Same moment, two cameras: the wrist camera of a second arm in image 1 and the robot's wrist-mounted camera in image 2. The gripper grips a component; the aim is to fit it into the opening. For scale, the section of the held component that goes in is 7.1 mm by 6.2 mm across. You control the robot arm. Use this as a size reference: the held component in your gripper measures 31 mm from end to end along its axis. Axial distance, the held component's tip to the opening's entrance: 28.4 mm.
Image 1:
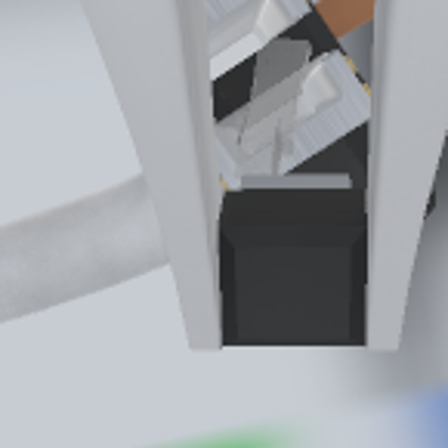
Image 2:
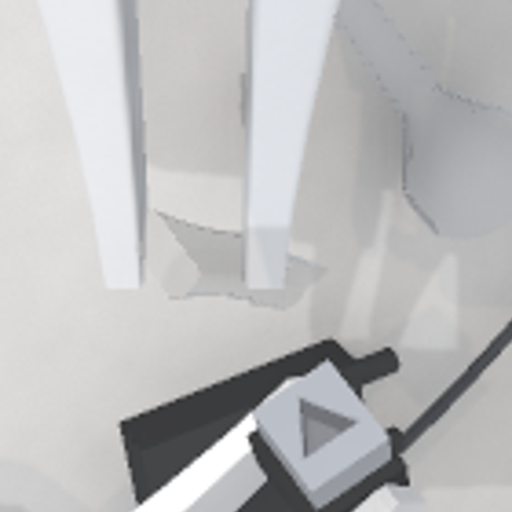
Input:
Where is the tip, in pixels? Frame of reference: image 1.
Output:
[259, 178]
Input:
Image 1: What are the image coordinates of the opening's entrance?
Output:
[296, 218]
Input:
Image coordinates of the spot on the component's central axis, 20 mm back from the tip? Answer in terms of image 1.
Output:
[275, 91]
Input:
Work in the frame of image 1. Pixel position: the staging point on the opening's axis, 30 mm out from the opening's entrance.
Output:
[298, 148]
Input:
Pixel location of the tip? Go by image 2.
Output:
[298, 276]
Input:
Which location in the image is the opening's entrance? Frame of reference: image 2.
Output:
[320, 424]
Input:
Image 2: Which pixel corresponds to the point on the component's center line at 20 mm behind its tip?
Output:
[217, 262]
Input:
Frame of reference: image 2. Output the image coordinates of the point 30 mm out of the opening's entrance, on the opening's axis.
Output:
[296, 328]
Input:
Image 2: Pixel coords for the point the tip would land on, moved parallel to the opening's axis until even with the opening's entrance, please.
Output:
[320, 372]
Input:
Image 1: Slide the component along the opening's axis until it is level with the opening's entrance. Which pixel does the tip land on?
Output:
[250, 247]
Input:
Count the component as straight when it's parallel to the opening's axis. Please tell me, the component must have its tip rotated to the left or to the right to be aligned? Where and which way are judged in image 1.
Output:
To the right.
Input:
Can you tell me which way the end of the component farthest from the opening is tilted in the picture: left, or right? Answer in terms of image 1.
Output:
Right
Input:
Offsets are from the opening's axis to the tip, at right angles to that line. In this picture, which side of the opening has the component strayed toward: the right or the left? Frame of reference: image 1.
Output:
It has strayed toward the left.
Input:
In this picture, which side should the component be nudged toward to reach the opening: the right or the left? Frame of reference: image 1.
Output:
It should be nudged toward the right.
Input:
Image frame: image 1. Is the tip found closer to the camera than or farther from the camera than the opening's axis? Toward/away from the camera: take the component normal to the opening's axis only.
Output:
farther
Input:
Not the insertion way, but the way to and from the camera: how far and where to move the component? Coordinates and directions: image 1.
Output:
5 mm closer to the camera
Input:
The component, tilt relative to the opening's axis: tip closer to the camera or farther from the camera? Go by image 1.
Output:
farther
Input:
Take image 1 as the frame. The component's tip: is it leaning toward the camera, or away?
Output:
away
